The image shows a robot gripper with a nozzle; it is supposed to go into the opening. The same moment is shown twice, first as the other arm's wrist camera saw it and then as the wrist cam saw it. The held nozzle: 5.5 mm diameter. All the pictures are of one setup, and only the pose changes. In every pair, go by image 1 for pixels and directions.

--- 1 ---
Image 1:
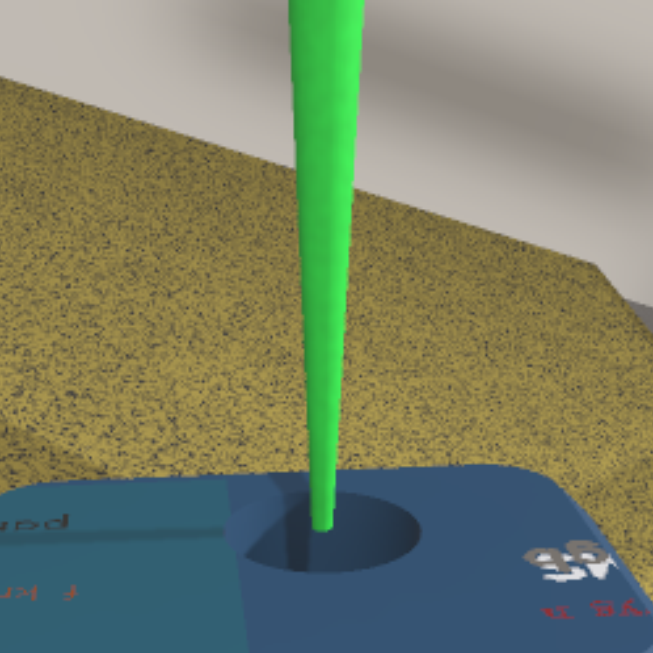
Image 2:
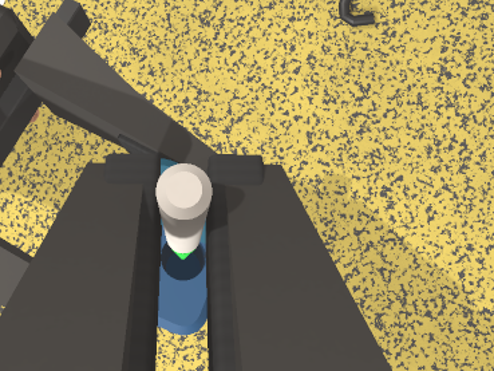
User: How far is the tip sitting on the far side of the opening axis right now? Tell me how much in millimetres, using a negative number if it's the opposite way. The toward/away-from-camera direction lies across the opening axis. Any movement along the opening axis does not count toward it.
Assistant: 0.0
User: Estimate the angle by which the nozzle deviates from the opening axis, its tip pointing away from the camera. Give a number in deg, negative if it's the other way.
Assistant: 0
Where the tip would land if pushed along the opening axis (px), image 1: (322, 529)

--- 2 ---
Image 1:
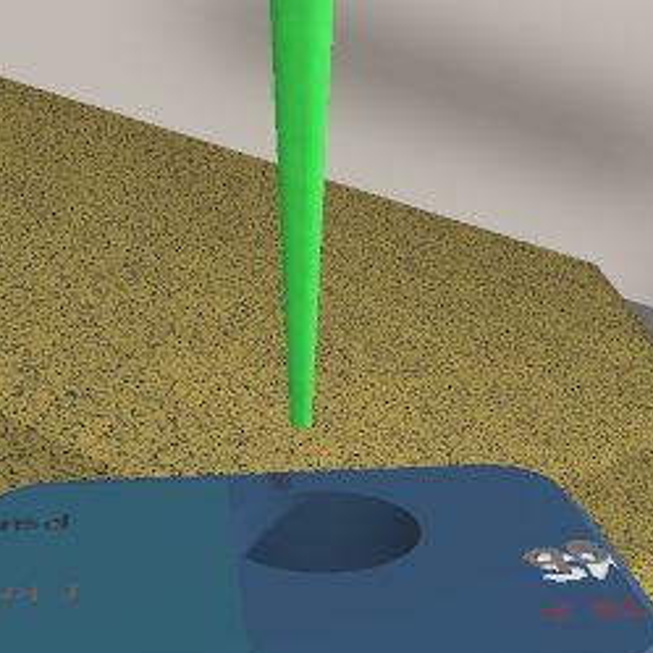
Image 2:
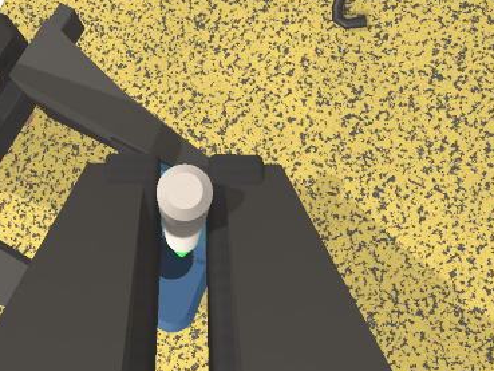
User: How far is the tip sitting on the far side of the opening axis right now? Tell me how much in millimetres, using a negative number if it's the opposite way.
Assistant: +2.1
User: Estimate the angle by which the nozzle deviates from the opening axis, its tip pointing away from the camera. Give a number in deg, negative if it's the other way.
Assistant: 0
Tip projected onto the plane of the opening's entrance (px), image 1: (300, 513)

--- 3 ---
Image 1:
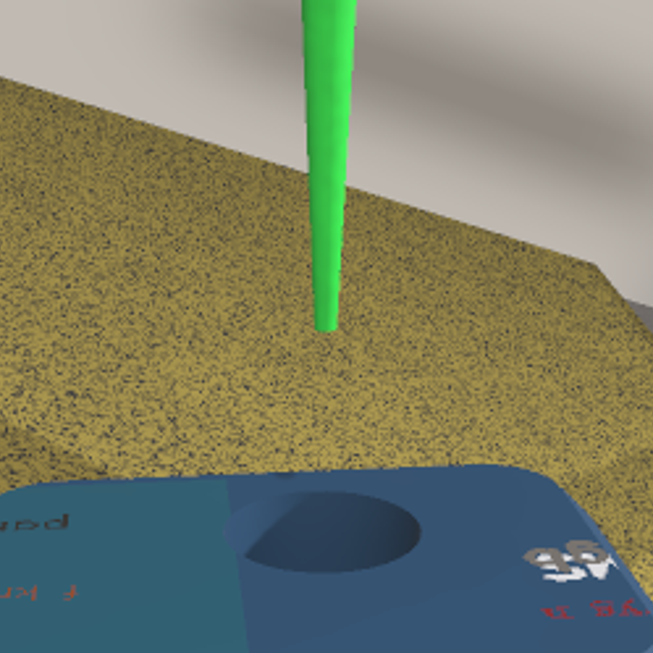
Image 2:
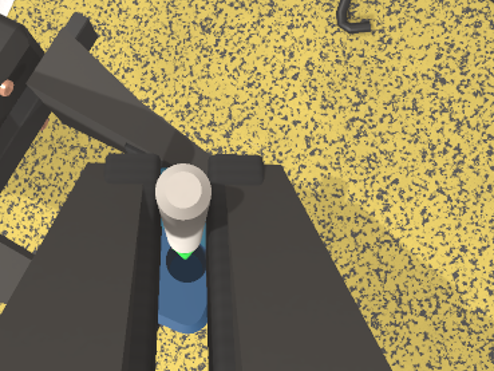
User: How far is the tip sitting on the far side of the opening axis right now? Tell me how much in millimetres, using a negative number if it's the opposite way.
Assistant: -0.5
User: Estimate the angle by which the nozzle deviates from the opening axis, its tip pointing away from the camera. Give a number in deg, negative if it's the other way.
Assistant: 0
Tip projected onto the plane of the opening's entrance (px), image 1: (323, 533)

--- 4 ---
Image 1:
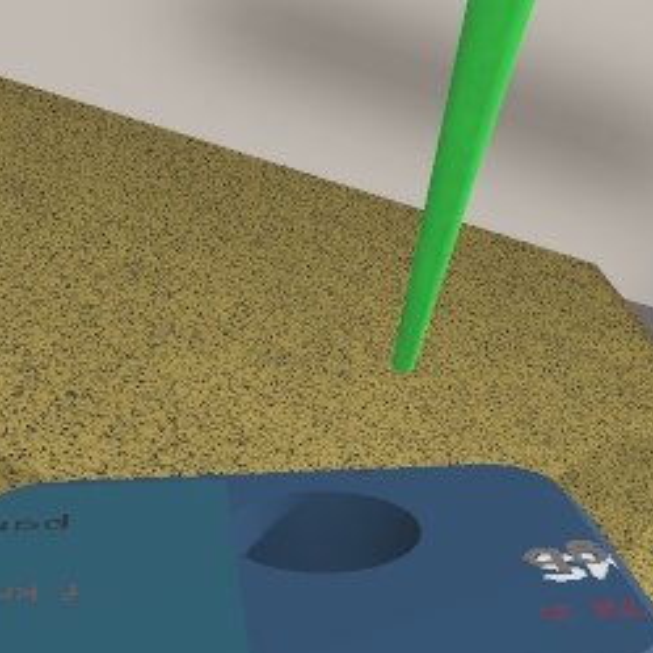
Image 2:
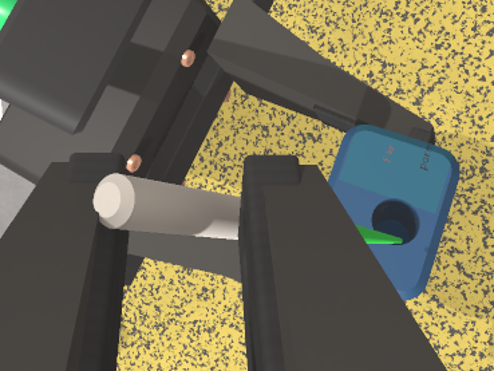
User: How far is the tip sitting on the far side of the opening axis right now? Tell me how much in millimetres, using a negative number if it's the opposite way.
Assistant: +2.7
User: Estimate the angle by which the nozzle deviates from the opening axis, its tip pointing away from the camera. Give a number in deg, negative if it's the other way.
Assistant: +16
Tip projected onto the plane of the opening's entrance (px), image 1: (397, 510)

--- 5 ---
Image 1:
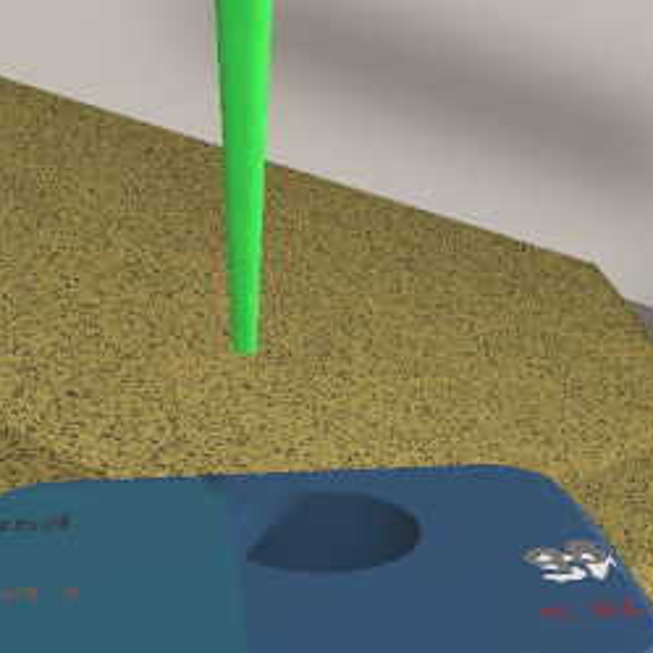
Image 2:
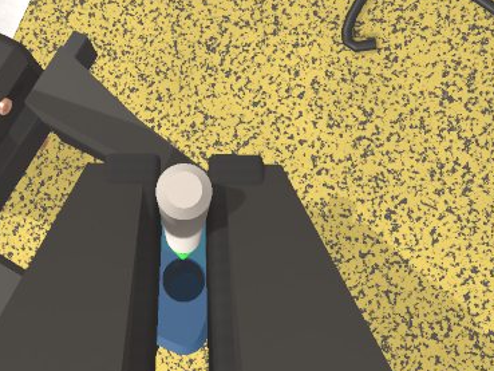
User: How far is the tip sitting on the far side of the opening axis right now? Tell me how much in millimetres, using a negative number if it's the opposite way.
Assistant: -2.0
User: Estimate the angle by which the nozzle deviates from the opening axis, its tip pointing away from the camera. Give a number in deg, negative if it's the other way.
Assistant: -2
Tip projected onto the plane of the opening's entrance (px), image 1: (248, 545)
